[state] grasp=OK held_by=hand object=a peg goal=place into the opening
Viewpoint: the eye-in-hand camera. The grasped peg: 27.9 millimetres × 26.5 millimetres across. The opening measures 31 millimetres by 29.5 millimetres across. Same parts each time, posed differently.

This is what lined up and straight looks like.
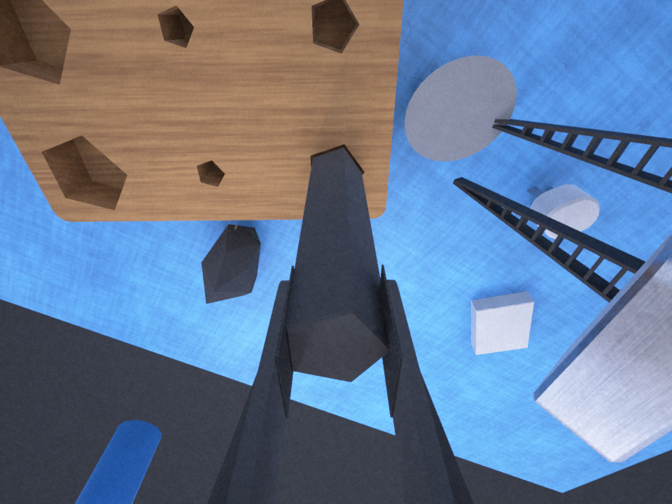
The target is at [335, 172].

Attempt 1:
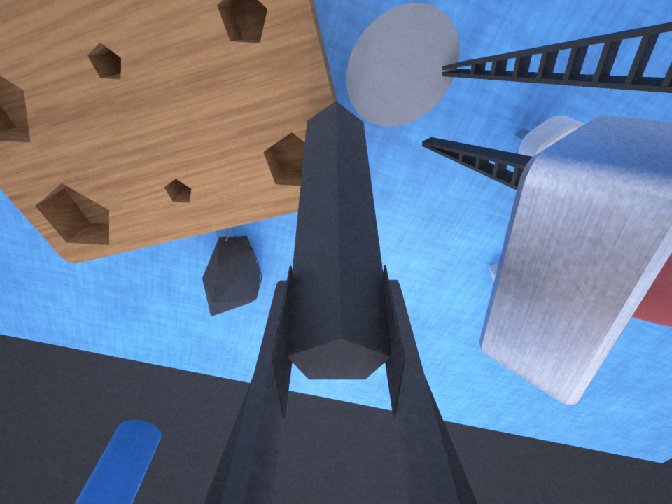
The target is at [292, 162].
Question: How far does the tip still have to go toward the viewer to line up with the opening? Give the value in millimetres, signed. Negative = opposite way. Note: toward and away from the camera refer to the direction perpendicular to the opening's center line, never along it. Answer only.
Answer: -24
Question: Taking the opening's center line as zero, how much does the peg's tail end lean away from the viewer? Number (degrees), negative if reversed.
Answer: 14
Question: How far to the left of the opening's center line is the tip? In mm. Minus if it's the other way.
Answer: -19
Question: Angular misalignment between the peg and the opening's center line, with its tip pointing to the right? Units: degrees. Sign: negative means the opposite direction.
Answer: -4
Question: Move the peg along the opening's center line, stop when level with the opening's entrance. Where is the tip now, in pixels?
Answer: [335, 126]
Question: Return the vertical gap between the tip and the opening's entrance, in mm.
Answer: 5

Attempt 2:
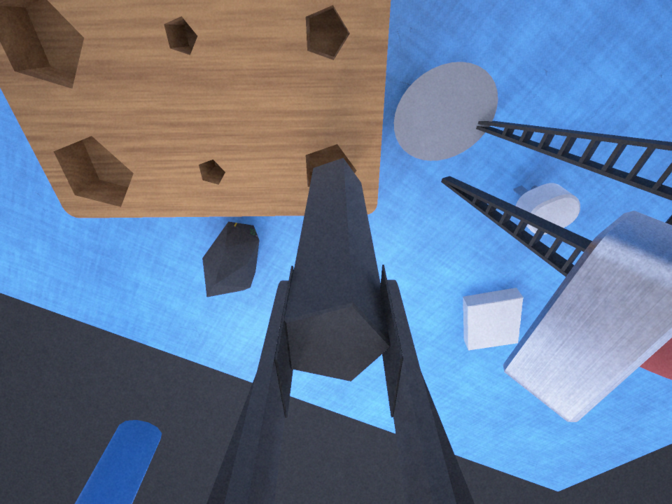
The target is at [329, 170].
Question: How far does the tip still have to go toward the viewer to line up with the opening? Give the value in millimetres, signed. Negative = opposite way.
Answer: 2
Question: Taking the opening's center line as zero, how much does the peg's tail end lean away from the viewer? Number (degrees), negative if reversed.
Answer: -2
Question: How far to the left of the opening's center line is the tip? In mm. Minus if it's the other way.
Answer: -4
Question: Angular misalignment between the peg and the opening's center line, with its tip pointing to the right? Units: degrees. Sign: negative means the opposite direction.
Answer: 0
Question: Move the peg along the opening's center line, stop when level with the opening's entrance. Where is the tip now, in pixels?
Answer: [335, 174]
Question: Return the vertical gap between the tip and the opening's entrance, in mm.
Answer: 12
